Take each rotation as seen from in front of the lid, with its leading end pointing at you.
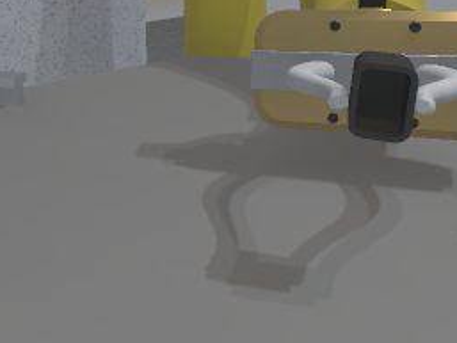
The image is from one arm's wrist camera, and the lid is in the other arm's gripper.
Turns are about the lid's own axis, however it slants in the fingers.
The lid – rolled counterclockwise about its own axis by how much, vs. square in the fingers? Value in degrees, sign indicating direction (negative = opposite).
-6
